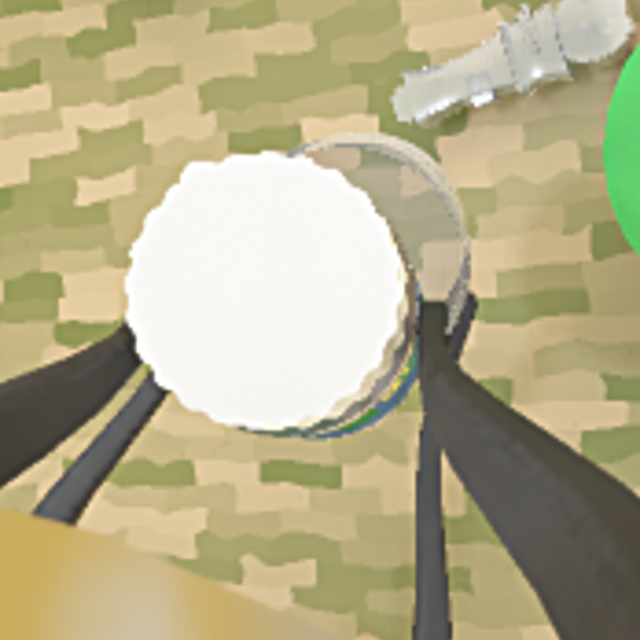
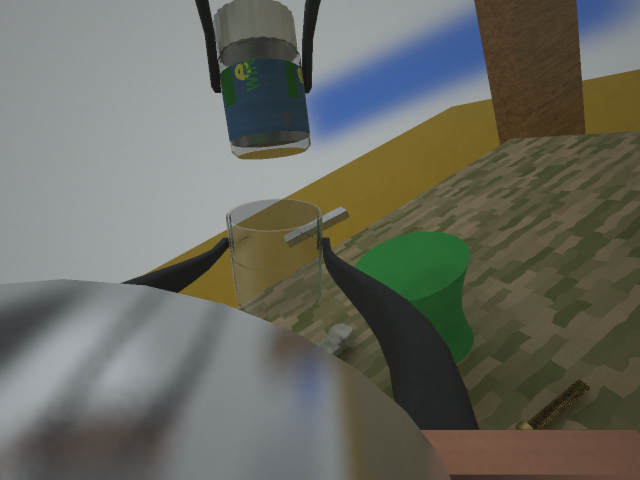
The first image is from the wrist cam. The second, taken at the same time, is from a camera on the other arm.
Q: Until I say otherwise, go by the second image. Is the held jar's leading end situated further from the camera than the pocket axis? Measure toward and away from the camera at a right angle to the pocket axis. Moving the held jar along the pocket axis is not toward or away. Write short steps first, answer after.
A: Leading end at (272, 154), pocket at (274, 212)
Gap along the axis ≈ 26.9 mm
Pushed straight in, it lands at (276, 217)
Its miss has a component of 5.0 px nearer to the camera
Scale that way ≈ 0.78 px/mm
Offset = 5.0 / 0.78 = 6.4 mm
Final answer: No
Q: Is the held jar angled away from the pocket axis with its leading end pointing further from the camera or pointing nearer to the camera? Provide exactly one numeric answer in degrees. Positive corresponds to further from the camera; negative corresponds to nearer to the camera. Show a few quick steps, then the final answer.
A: If it were straight, the held jar would be seen about 81° from end-on
It's seen about 98° from end-on
Its rear end leans 98 - 81 = 17° further from the camera, so its leading end points nearer to the camera
Final answer: -17
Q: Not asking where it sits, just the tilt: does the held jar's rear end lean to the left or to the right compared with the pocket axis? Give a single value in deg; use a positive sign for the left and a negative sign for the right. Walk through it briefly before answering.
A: Leading end at (272, 154)
30 mm back along its center line: (261, 74)
If it were straight, that would be at (267, 68)
The difference has a component of 6.9 px to the left
At about 2.74 px/mm, that's 6.9 / 2.74 = 2.5 mm
Its rear end leans asin(2.5 / 30) = 5° that way, so its leading end points to the right
Final answer: 5
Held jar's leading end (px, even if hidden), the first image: (324, 333)
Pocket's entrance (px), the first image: (345, 265)
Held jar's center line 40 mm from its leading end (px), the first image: (276, 298)
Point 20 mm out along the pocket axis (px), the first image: (333, 284)
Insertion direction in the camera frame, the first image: [0.02, -0.20, 0.98]
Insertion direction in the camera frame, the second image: [0.00, 0.91, 0.41]
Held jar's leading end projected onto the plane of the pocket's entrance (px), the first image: (341, 302)
